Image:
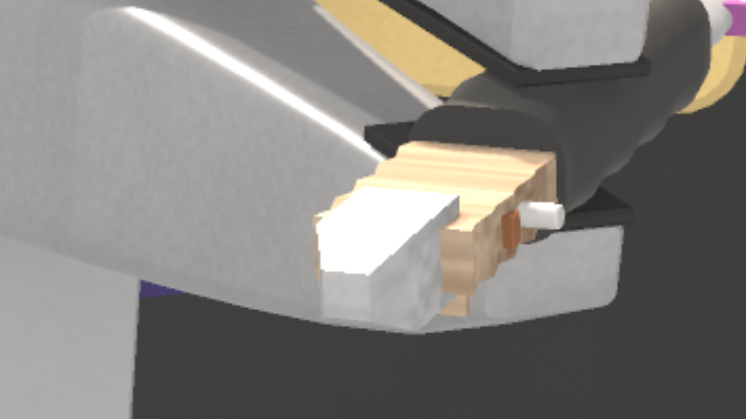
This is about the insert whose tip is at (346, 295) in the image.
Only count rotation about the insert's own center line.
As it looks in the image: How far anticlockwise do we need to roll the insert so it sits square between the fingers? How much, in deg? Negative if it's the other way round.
-7

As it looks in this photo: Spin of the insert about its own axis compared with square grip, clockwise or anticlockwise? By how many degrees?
7 deg anticlockwise

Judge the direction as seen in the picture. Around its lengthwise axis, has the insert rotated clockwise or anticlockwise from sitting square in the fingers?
Anticlockwise
